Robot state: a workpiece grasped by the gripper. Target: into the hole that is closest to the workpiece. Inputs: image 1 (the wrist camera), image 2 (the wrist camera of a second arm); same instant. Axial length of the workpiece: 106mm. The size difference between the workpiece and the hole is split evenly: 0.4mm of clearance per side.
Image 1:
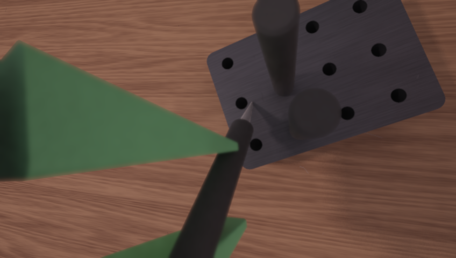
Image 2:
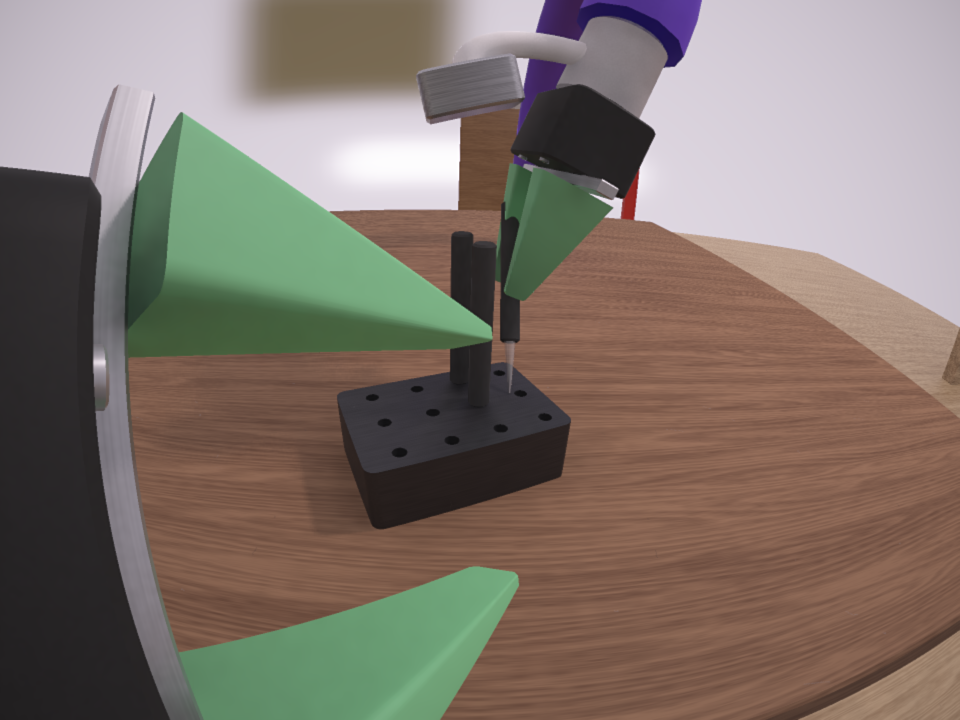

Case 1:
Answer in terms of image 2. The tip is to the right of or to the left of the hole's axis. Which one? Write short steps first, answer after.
Tip at (509, 392), hole at (520, 393)
Gap along the axis ≈ 0.5 mm
Pushed straight in, it lands at (509, 393)
Its miss has a component of 11.3 px left
Scale that way ≈ 1.93 px/mm
Offset = 11.3 / 1.93 = 5.9 mm
Answer: Left
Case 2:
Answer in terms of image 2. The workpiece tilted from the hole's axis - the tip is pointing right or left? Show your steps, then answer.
Tip at (509, 392)
50 mm back along its center line: (510, 298)
If it were straight, that would be at (515, 301)
The difference has a component of 6.8 px left
At about 2.0 px/mm, that's 6.8 / 2.0 = 3.4 mm
Its tail end leans asin(3.4 / 50) = 4° that way, so its tip points right
Answer: Right
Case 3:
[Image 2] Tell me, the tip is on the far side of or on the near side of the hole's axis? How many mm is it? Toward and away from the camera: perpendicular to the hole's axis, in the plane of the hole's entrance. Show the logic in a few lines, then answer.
Image 2: tip at (509, 392), hole at (520, 393)
Image 1: tip at (252, 102), hole at (241, 103)
Let g be the gap along the axis, d the offset away from image 2's camera, and s the offset to the right in image 2
s ≈ -5.9 mm
In image 2 it looks -0.2 mm out along the axis: 0.86 g + 0.51 d + 0.01 s = -0.2
In image 1 it looks -3.7 mm across the axis (down is positive): 0.89 d + 0.45 s = -3.7
Solving: g = 0.5 mm, d = -1.2 mm
Answer: Near side, 1.2 mm
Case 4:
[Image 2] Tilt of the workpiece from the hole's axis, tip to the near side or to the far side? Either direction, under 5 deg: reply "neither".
Near side
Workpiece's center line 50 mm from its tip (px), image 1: (229, 159)
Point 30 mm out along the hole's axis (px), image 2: (525, 340)
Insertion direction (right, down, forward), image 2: [-0.03, 0.89, 0.45]
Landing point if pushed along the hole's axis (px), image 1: (252, 102)
